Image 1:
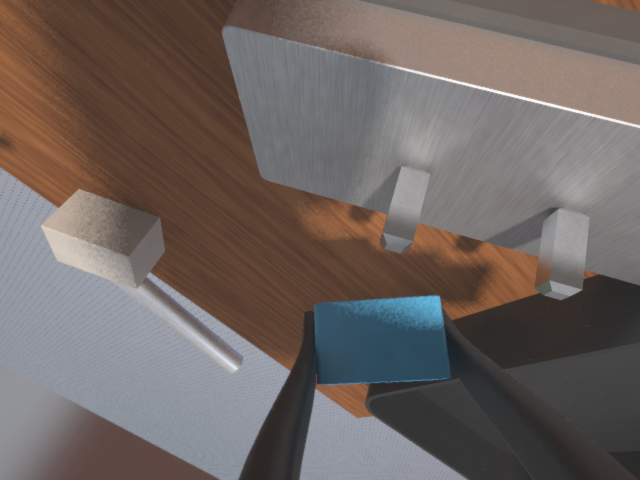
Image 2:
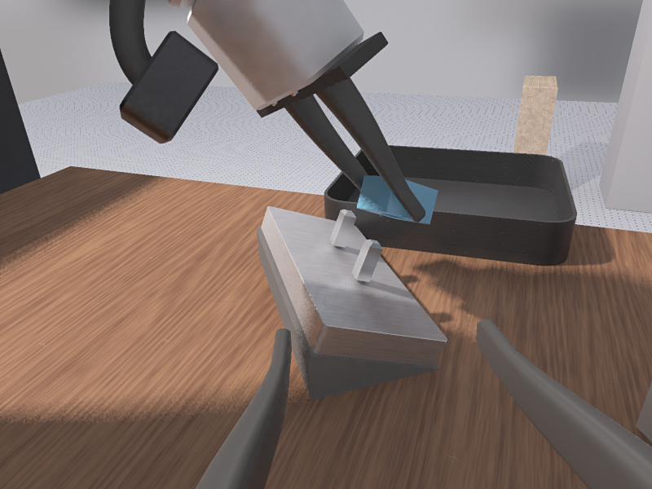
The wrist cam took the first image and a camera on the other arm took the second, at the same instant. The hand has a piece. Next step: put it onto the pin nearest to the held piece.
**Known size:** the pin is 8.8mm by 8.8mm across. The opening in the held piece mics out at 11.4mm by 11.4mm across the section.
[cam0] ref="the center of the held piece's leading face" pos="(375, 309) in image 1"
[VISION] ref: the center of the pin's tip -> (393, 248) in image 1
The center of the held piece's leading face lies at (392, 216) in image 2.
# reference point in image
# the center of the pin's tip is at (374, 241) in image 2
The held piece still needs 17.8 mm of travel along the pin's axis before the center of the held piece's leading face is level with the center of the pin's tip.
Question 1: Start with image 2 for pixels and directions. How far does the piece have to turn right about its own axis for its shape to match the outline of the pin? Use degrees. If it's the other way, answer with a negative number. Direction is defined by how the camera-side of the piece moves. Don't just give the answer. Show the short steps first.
Across its leading end, its midline runs from (370, 209) to (413, 221)
Matched to the pin, that would run from (368, 209) to (415, 222)
So it's rolled about 6° right
Answer: -6
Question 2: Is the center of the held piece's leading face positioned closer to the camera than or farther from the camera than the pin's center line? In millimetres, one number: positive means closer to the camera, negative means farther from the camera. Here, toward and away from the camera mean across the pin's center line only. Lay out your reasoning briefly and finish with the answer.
Image 2: leading end at (392, 216), pin at (374, 241)
Image 1: leading end at (375, 309), pin at (393, 248)
Let g be the gap along the axis, d the offset away from image 2's camera, and s the offset to the right in image 2
s ≈ 3.7 mm
In image 2 it looks 17.6 mm out along the axis: 0.95 g + 0.31 d = 17.6
In image 1 it looks -0.5 mm across the axis (right is positive): 0.83 d - 0.56 s = -0.5
Solving: g = 17.9 mm, d = 1.9 mm
Answer: -1.9
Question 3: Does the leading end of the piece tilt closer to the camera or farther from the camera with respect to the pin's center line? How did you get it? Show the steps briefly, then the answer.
If it were straight, the piece would be seen about 76° from end-on
It's seen about 93° from end-on
Its tail end leans 93 - 76 = 17° farther from the camera, so its leading end points closer to the camera
Answer: Closer
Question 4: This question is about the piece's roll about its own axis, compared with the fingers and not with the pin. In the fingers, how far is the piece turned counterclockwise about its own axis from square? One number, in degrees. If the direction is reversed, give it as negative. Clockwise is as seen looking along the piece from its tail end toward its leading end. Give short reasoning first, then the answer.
Across its leading end, its midline runs from (370, 209) to (413, 221)
Square in the fingers, that would run from (368, 209) to (415, 222)
So it's rolled about 6° counterclockwise
Answer: 6
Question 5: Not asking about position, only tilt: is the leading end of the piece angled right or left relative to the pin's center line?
Right
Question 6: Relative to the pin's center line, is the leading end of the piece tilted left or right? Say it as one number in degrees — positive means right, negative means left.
9
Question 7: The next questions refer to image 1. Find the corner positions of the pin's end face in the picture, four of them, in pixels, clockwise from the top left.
(386, 243), (403, 248), (400, 253), (384, 248)
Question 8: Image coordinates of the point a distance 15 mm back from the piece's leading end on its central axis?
(380, 364)
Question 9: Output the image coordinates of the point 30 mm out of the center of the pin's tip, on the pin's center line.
(366, 350)
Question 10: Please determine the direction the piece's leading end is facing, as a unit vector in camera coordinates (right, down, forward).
[-0.04, -0.94, 0.33]
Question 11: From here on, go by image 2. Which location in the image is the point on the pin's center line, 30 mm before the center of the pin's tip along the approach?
(394, 195)
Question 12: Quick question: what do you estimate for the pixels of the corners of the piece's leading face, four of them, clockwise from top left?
(355, 207), (386, 212), (431, 224), (397, 219)
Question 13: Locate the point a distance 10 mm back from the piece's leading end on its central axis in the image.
(396, 199)
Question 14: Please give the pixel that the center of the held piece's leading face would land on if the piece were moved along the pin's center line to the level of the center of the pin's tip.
(381, 243)
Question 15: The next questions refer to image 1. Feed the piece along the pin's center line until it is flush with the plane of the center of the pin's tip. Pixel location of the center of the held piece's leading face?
(391, 253)
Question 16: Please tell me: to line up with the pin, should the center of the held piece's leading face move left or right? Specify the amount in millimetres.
Right, 0.4 mm
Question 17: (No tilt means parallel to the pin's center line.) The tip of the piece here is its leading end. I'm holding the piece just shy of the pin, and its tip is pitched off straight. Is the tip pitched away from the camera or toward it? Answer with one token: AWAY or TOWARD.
TOWARD
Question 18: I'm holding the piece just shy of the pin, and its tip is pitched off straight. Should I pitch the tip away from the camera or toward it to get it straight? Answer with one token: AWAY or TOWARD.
AWAY
